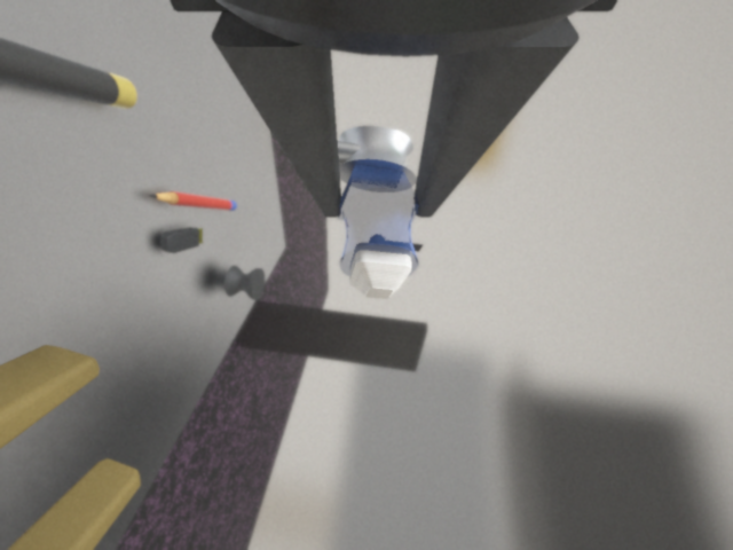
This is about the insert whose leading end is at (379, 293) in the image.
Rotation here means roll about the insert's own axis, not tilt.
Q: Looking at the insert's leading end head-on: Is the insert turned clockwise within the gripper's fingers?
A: Yes

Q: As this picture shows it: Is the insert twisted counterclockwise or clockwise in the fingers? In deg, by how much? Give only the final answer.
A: 10° clockwise
